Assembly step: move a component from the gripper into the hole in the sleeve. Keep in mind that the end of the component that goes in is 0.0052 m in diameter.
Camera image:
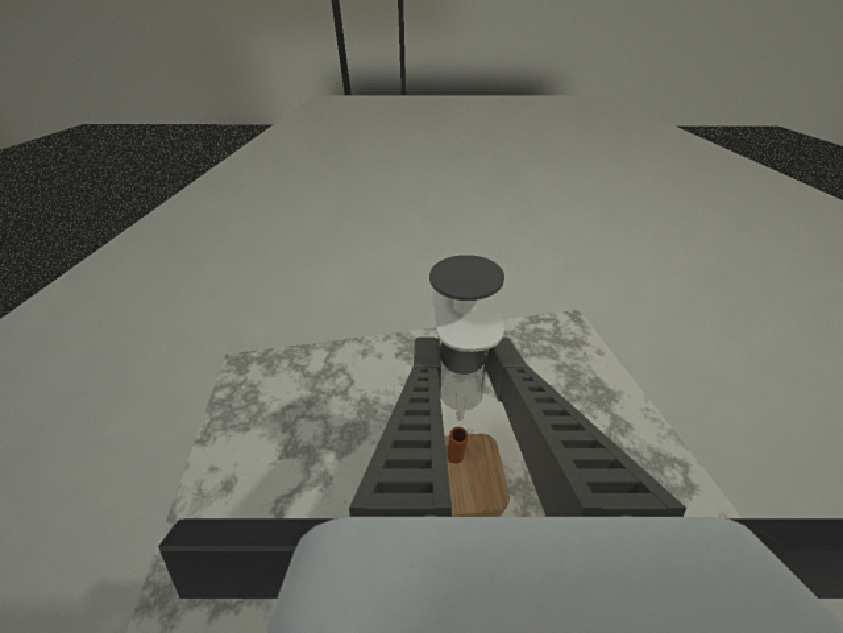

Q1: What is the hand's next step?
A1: Tilt the component's top 4° right, pivoting on its lower end. Shift the component 1.4 mm right and 4.8 mm toward the camera. Then slide it straight in.
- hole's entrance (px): (459, 435)
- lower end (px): (459, 417)
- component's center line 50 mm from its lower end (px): (462, 359)
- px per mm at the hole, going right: 1.8
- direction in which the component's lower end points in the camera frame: [0.06, 0.74, 0.66]
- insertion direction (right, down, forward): [0.00, 0.72, 0.70]
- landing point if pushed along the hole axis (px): (458, 426)
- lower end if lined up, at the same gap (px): (460, 425)
